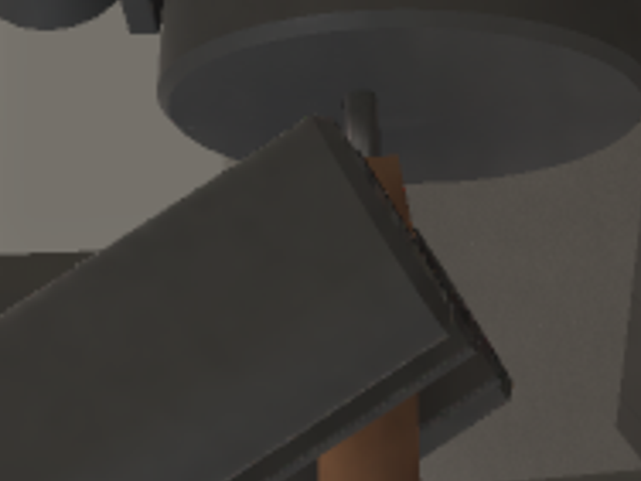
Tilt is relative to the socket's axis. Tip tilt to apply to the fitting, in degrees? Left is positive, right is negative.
-2°

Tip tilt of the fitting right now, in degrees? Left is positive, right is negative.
+2°

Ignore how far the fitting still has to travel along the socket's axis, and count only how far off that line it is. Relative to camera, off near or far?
Near

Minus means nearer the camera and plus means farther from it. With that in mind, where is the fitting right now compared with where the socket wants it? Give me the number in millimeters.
-5.3 mm

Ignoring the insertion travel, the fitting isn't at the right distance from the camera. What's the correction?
Move it farther from the camera.

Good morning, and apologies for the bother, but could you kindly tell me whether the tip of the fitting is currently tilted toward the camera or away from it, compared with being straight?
Toward
